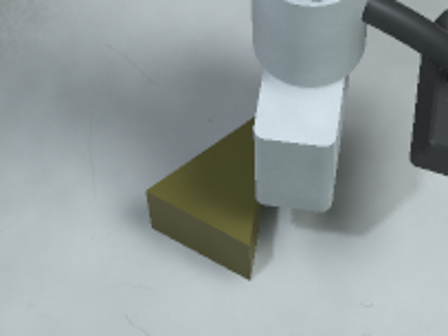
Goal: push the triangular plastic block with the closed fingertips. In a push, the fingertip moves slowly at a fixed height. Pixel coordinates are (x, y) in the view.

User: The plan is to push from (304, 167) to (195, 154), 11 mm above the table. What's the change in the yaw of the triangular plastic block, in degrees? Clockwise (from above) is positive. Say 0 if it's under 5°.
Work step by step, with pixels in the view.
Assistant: In the view, it goes mostly left.
The center of mass is at (224, 198). Projected to the push's height, it's at (224, 207).
The push's line passes above the center of mass.
Pushing left, above the center of mass, turns it counterclockwise.
Answer: -47
